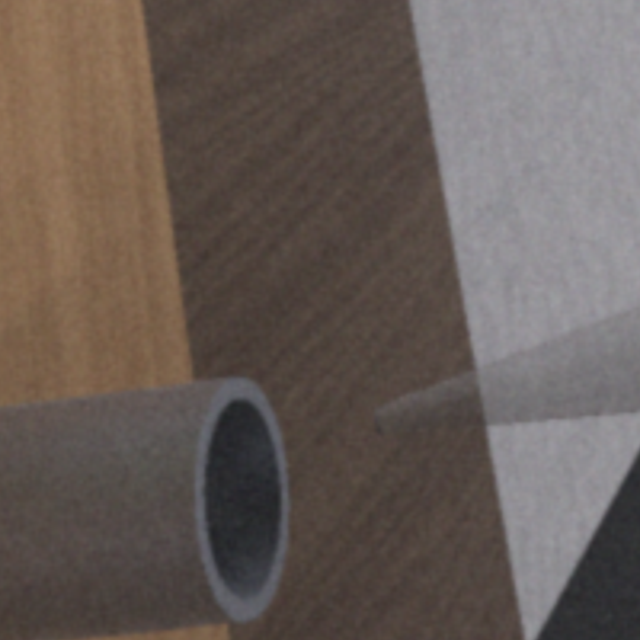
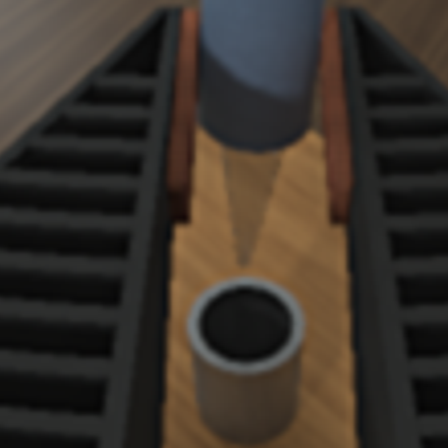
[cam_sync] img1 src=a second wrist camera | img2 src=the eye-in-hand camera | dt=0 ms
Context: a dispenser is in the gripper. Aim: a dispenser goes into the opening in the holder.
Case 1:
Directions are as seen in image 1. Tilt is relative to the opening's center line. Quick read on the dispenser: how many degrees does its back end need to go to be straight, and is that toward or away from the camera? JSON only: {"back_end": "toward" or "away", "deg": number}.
{"back_end": "toward", "deg": 9}
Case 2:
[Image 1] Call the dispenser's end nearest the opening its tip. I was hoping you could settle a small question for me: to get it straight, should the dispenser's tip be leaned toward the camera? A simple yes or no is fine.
No
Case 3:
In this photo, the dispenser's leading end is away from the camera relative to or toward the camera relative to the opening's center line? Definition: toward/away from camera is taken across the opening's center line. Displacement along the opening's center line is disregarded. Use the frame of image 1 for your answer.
away
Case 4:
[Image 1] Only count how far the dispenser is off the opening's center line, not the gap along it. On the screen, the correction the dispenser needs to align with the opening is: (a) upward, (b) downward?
(b) downward
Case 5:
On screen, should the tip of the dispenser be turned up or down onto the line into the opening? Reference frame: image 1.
up
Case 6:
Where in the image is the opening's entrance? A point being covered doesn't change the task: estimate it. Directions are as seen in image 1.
(244, 497)
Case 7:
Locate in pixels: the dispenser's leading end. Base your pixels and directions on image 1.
(376, 422)
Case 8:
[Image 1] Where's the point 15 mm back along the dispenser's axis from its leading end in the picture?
(590, 371)
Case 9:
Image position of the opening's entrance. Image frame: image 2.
(246, 323)
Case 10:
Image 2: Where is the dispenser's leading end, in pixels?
(243, 263)
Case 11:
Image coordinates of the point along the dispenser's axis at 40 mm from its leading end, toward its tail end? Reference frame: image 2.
(262, 16)
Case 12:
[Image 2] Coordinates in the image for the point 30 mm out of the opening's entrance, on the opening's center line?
(243, 197)
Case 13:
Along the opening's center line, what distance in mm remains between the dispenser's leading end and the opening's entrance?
8.7 mm
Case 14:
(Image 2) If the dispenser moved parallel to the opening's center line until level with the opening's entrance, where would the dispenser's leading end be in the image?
(244, 296)
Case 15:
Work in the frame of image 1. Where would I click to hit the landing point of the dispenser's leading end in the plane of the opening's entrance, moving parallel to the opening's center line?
(256, 436)
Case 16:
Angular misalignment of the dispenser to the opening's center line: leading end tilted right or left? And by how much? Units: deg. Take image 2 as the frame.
left, 4°
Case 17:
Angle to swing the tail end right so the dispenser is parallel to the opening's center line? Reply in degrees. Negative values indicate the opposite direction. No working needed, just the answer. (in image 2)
-4
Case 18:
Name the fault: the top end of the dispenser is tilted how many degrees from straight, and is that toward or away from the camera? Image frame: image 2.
11 degrees away from the camera
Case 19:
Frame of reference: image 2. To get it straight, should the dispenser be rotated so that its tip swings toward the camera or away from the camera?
Away from the camera
